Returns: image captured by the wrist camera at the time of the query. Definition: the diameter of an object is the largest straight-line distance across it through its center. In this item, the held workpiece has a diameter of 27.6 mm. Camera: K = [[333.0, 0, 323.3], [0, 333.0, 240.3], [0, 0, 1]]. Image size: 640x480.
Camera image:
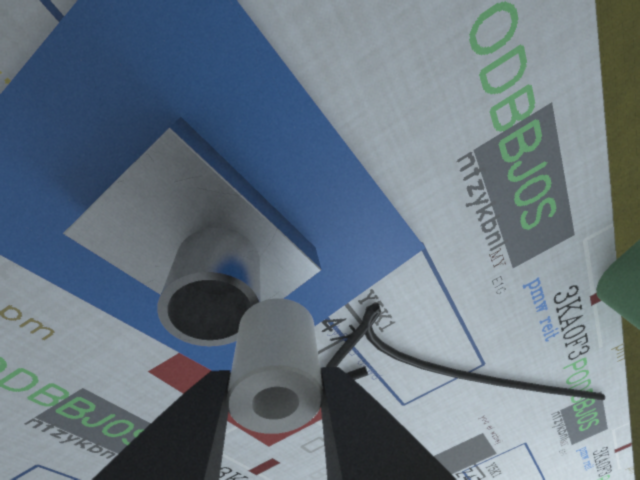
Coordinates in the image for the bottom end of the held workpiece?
x=277, y=329
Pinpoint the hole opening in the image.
x=210, y=311
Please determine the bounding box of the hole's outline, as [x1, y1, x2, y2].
[167, 280, 251, 340]
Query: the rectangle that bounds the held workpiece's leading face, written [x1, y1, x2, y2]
[239, 298, 314, 357]
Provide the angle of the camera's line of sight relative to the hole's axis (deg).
43°
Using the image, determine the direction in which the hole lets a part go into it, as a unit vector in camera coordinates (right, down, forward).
[-0.17, -0.51, 0.84]
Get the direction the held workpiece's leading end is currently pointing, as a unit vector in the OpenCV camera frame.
[-0.11, -0.43, 0.90]
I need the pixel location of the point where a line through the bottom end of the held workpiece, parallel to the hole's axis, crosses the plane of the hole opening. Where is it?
x=276, y=322
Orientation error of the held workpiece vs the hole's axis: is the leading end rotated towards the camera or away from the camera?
Away
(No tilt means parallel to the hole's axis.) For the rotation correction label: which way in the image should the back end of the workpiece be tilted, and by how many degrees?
Right, 4°
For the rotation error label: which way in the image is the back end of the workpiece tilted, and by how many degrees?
Left, 4°
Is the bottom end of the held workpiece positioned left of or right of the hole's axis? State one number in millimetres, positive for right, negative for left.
23.8
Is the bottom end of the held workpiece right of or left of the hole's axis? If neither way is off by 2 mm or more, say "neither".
Right
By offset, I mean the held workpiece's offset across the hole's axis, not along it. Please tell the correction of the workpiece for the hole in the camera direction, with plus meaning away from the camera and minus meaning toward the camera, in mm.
-5.4 mm
